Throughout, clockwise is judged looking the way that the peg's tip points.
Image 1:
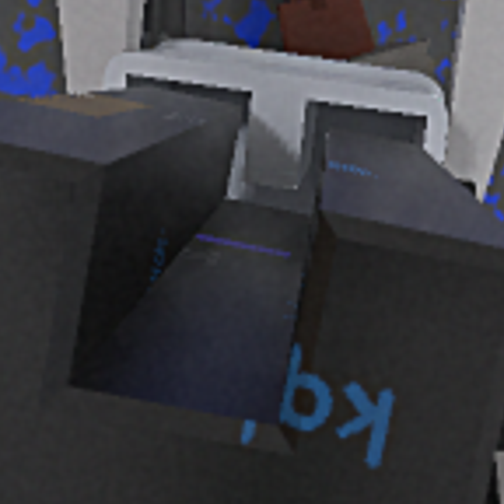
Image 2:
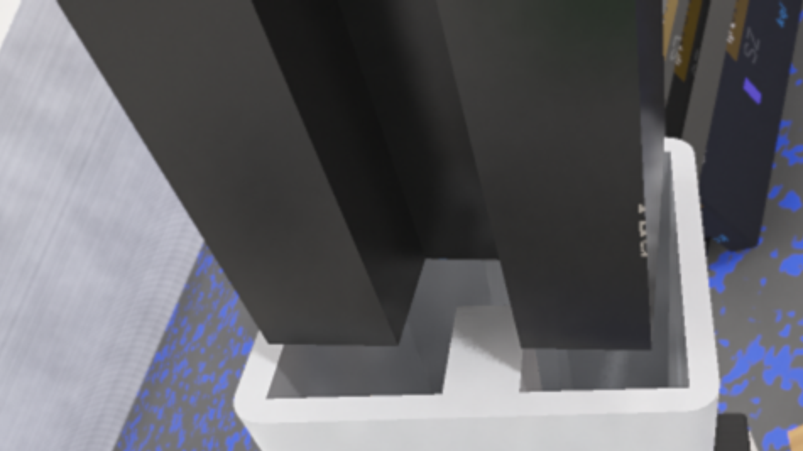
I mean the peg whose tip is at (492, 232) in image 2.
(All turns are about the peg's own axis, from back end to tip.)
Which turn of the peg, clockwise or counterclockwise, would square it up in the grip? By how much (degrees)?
14.5 degrees counterclockwise
